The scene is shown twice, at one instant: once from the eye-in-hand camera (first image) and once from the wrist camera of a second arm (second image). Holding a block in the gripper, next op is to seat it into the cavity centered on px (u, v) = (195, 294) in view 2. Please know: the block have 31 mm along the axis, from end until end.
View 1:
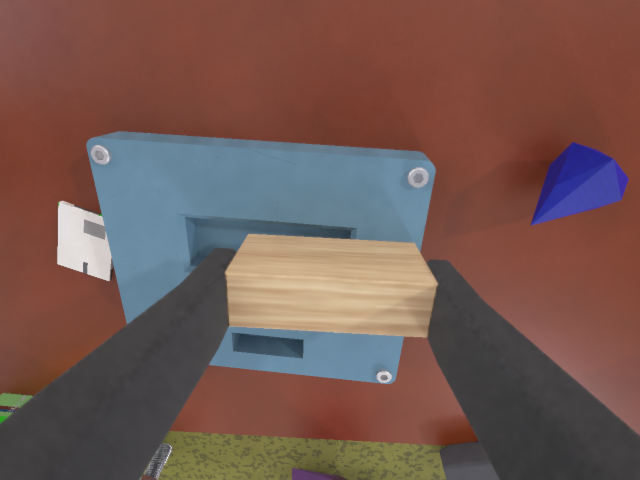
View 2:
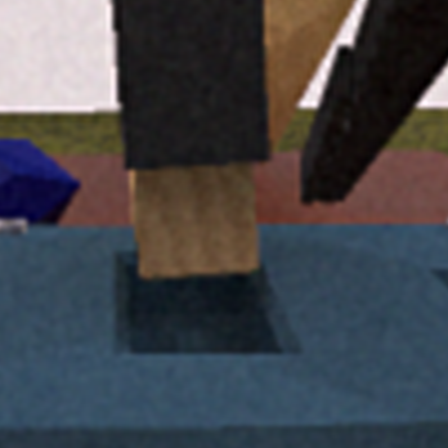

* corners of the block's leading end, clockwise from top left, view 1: [250, 234], [412, 243], [405, 284], [251, 276]
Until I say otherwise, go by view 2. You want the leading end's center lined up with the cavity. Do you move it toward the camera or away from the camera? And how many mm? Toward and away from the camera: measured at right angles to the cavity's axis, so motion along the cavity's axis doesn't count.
toward, 24 mm
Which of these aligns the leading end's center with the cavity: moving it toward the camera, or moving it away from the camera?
toward
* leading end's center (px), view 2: [188, 247]
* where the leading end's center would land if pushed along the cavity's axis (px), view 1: [330, 257]
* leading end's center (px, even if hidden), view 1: [329, 260]
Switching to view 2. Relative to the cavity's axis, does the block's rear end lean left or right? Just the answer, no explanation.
left
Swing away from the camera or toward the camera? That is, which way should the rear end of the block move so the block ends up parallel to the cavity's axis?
toward
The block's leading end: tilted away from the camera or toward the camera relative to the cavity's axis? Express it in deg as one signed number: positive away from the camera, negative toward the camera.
-3.1
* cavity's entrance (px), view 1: [265, 251]
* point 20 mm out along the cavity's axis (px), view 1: [252, 279]
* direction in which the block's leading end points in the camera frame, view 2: [0.06, 0.99, 0.12]
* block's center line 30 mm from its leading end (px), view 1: [329, 304]
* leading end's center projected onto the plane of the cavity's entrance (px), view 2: [188, 260]
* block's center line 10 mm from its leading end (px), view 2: [185, 190]
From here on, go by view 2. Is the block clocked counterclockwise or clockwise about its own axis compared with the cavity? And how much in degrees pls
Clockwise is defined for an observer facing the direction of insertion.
counterclockwise, 0.4 degrees
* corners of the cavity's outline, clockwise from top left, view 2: [126, 252], [244, 251], [286, 348], [130, 350]
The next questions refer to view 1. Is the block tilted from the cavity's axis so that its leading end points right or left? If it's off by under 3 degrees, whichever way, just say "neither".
neither
